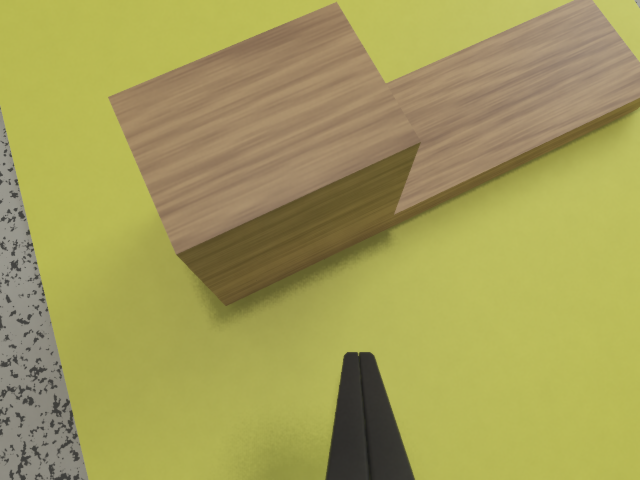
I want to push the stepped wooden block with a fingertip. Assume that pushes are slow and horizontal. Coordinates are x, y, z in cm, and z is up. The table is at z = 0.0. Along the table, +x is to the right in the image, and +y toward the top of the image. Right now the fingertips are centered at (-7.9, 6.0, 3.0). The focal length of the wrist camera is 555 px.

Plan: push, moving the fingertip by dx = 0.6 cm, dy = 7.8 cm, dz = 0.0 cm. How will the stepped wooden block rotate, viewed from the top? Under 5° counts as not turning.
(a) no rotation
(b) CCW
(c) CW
b
